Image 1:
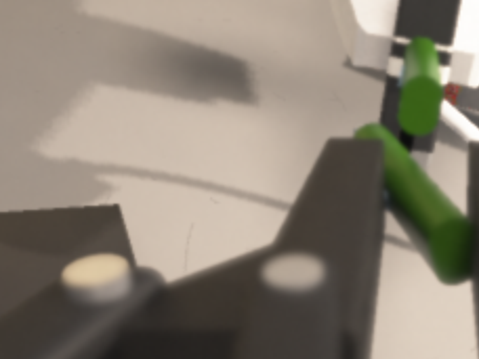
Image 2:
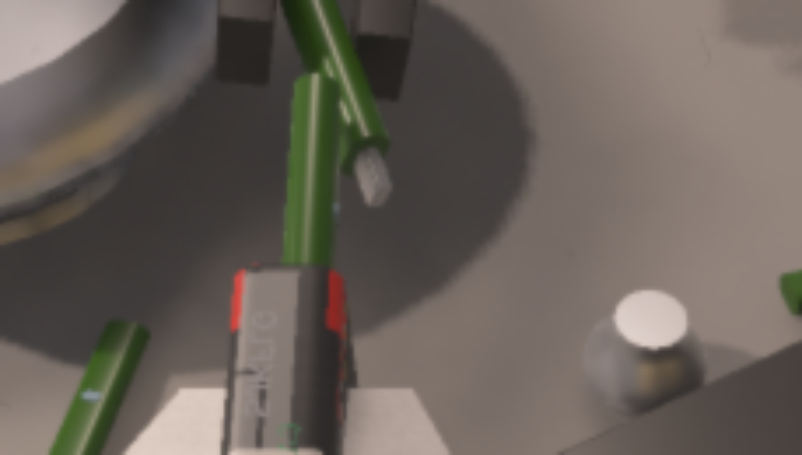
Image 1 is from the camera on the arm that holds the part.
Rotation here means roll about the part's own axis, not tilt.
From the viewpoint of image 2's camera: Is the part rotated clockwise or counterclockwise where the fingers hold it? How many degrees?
13° clockwise

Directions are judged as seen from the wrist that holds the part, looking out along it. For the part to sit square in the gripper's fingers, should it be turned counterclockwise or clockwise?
clockwise
